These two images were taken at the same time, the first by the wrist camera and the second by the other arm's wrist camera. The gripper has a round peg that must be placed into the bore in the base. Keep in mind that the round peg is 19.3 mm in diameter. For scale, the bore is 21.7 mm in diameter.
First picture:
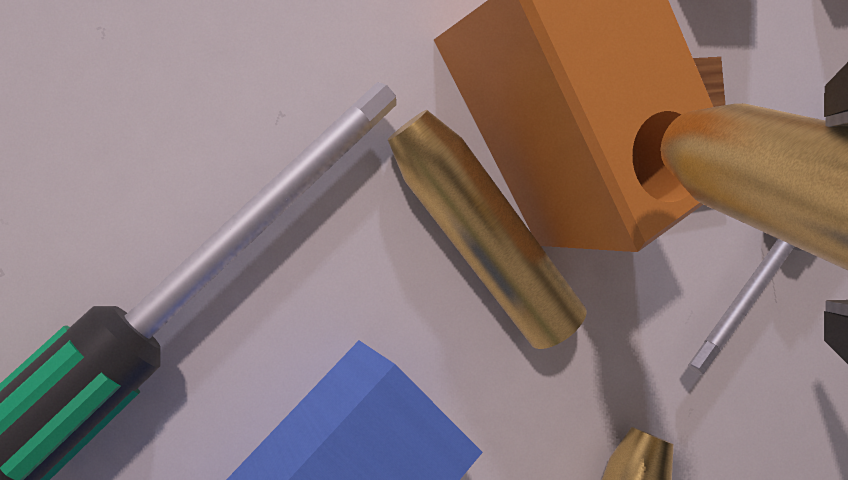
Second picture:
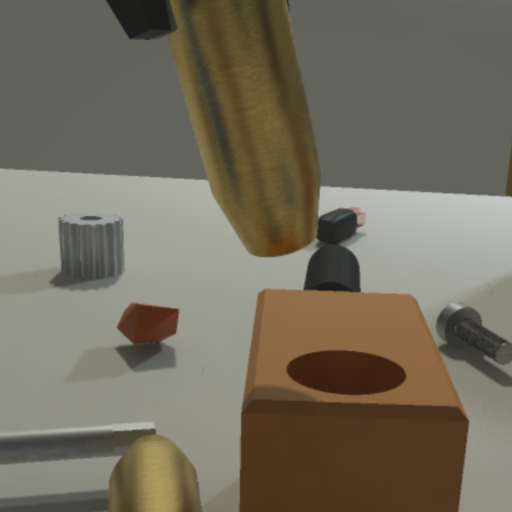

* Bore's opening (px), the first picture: [669, 156]
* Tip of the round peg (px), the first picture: [690, 143]
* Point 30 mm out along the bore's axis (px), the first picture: [779, 141]
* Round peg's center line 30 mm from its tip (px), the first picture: [808, 182]
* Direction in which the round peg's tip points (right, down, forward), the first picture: [-0.24, -0.34, 0.91]
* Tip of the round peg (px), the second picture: [281, 239]
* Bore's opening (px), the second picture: [346, 371]
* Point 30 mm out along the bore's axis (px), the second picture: [356, 205]
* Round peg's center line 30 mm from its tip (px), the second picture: [239, 73]
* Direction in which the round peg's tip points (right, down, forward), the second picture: [0.20, 0.81, 0.55]
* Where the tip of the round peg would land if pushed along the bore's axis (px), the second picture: [277, 354]
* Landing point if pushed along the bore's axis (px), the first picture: [619, 154]
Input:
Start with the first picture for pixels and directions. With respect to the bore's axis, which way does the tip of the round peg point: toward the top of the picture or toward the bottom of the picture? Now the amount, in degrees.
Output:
Up, 17°
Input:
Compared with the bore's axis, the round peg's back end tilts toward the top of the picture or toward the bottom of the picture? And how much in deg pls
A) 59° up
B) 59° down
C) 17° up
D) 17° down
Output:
D
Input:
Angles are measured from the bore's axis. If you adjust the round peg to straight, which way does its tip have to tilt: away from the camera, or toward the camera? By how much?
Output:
Toward the camera, 9 degrees
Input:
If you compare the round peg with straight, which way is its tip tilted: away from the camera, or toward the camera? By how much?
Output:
Away from the camera, 9 degrees
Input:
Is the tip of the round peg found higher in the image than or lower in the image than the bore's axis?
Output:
Higher
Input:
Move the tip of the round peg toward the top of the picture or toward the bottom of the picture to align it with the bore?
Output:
Down
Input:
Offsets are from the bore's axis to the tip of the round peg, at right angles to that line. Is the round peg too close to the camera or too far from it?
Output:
Too close
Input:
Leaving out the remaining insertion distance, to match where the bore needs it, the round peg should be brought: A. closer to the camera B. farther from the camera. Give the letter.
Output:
B
